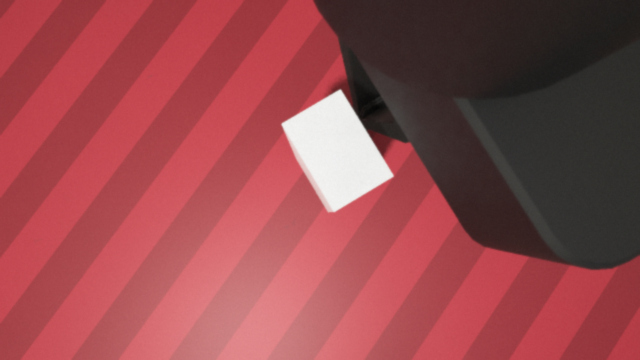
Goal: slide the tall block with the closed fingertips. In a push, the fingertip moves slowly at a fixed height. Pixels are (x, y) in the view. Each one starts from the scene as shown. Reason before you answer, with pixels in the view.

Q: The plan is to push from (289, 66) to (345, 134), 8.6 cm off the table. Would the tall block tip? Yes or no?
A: Center of mass: (332, 165)
The push is 8.6 cm up, and the edge of the base is 1.7 cm past the center of mass.
Tipping takes table friction over about 0.2, and most tables have more.
Answer: Yes

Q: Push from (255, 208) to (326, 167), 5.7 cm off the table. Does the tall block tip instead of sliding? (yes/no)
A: Center of mass: (332, 165)
The push is 5.7 cm up, and the edge of the base is 1.2 cm past the center of mass.
Tipping takes table friction over about 0.2, and most tables have more.
Answer: yes
